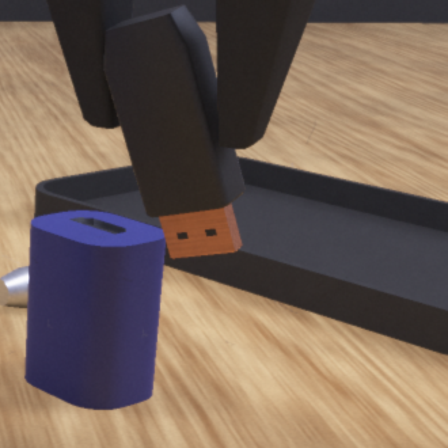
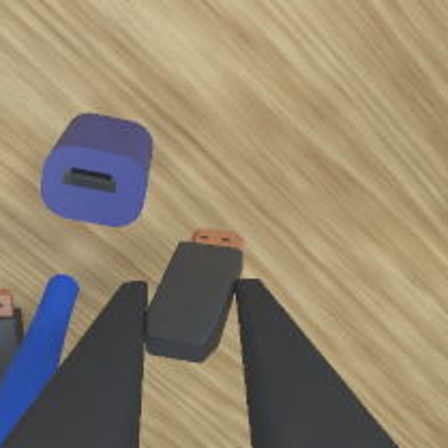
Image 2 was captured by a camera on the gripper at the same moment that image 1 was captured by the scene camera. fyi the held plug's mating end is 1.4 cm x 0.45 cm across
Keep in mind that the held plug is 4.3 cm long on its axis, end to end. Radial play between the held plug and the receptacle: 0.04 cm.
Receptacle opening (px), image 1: (100, 224)
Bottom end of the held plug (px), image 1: (208, 250)
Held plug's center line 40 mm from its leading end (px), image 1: (149, 35)
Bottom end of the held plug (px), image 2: (218, 235)
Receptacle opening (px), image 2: (89, 179)
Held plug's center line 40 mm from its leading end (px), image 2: (178, 339)
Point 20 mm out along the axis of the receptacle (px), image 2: (78, 208)
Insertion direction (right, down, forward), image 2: [-0.03, -0.41, 0.91]
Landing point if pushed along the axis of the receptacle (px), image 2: (217, 229)
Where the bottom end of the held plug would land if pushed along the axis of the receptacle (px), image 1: (206, 273)
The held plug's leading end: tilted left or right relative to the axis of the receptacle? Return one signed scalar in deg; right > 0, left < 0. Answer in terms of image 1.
20
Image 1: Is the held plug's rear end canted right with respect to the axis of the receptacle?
No
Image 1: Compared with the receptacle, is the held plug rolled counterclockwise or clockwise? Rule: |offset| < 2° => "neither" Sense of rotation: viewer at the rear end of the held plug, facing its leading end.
Counterclockwise
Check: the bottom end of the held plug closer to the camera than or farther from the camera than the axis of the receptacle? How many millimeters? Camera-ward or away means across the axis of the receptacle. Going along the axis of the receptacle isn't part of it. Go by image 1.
Closer, 31.9 mm
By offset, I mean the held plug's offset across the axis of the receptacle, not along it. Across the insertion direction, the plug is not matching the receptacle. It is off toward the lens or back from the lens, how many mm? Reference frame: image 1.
Toward the lens, 31.9 mm.
